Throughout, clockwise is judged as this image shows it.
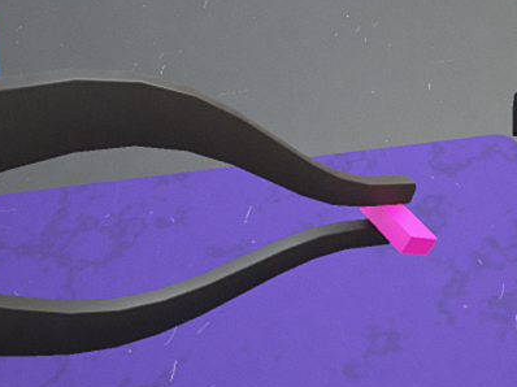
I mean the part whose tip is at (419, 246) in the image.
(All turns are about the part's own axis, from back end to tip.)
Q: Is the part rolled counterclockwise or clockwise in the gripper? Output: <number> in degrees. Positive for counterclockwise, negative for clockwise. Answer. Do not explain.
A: -11

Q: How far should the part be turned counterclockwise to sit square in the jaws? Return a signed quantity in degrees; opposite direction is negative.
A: 11
